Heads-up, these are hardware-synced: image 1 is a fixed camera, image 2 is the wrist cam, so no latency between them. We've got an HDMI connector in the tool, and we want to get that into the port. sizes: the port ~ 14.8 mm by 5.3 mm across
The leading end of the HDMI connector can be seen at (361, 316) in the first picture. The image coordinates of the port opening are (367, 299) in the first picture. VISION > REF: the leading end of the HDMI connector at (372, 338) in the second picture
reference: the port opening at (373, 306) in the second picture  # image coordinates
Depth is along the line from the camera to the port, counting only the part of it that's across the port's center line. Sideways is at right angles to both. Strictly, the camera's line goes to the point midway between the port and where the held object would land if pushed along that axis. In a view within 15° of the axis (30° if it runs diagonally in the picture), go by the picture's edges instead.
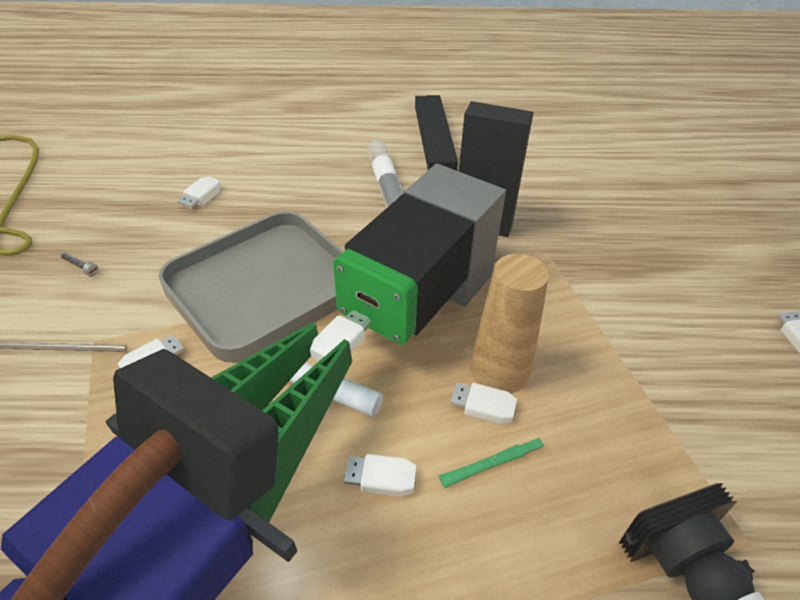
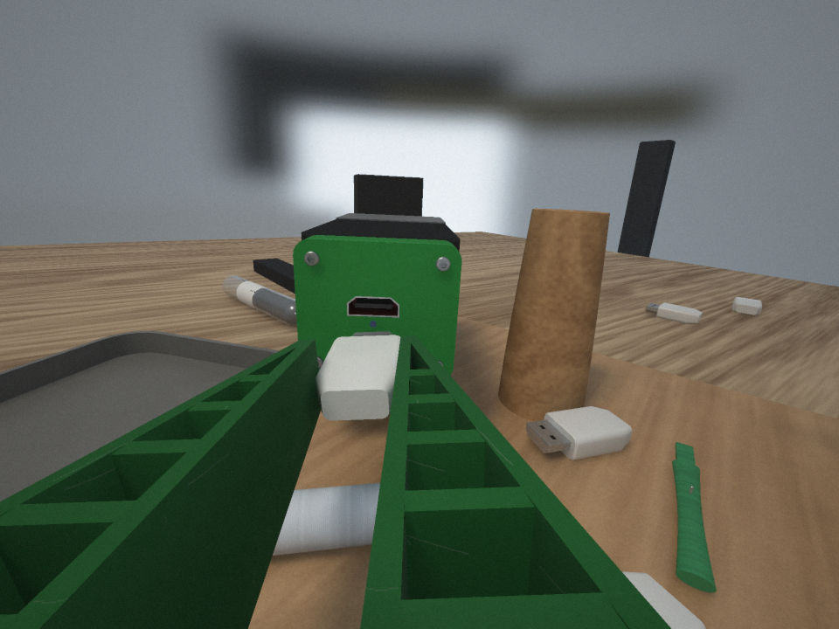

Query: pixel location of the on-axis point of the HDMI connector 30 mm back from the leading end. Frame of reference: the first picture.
(327, 351)
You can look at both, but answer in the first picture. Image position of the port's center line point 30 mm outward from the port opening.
(333, 332)
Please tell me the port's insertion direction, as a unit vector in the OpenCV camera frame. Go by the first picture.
[0.56, -0.59, 0.58]
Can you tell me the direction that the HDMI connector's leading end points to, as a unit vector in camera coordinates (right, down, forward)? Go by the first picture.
[0.56, -0.59, 0.58]
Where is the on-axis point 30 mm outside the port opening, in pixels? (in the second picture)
(360, 345)
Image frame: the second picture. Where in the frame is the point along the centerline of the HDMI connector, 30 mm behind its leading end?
(358, 391)
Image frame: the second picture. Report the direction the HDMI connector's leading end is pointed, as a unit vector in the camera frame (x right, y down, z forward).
[-0.02, -0.32, 0.95]
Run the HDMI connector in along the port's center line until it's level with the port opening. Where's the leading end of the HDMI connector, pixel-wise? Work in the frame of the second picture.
(375, 330)
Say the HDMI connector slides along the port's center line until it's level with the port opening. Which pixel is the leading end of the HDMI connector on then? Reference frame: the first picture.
(368, 308)
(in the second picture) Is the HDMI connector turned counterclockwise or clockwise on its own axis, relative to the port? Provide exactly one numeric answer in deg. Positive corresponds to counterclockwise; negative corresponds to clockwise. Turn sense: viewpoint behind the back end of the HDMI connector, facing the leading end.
4
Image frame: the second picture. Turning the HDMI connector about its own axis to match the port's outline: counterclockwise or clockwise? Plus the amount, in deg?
Clockwise, 4 degrees
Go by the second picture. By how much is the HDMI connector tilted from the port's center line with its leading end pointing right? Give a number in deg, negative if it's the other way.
0
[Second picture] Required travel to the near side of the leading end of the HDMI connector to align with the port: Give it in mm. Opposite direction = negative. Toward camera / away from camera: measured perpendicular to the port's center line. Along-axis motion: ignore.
7.2
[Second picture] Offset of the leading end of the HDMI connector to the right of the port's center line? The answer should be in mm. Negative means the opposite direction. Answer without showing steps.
2.6
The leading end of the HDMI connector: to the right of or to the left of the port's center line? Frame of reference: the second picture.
Right
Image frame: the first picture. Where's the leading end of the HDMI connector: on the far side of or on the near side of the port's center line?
Far side
